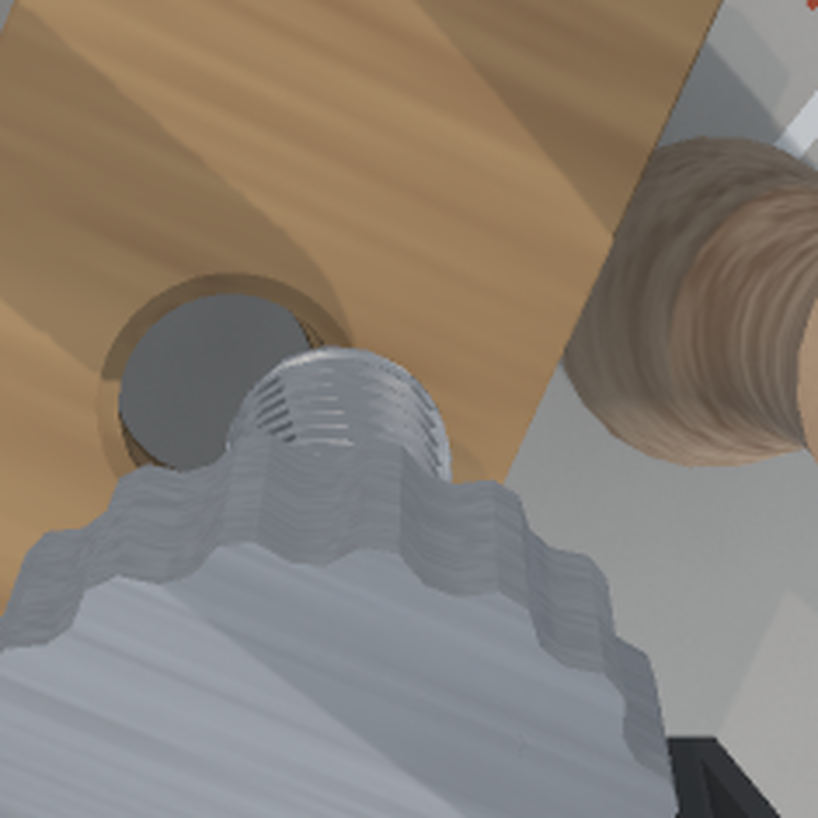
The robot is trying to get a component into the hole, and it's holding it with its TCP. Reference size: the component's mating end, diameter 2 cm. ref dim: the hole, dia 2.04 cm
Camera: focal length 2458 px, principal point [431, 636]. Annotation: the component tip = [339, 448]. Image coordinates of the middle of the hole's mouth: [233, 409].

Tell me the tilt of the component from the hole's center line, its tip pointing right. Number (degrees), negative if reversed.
8

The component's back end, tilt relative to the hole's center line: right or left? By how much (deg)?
left, 8 deg

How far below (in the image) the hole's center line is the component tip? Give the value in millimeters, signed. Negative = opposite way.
3.1

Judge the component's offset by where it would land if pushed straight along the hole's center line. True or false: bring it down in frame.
False

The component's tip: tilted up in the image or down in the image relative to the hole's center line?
up

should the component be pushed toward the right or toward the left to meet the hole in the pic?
toward the left

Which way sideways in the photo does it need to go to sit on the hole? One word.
left

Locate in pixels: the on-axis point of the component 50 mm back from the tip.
[315, 713]

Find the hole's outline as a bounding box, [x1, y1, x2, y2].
[118, 295, 345, 521]

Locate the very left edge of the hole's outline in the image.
[118, 411]

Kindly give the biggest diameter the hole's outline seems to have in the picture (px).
227 px

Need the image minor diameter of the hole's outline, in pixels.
224 px

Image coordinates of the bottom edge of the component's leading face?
[341, 541]

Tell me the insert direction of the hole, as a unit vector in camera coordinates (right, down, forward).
[-0.14, -0.20, 0.97]

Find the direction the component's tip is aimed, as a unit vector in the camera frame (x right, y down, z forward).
[0.00, -0.44, 0.90]

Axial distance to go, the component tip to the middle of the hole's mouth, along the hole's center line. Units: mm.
Unclear from nearly end-on: about 0 to 12 mm. A look from the side would help.

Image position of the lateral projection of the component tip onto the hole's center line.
[236, 415]

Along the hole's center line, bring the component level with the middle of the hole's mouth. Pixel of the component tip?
[333, 441]

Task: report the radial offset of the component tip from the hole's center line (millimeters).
9.6 mm
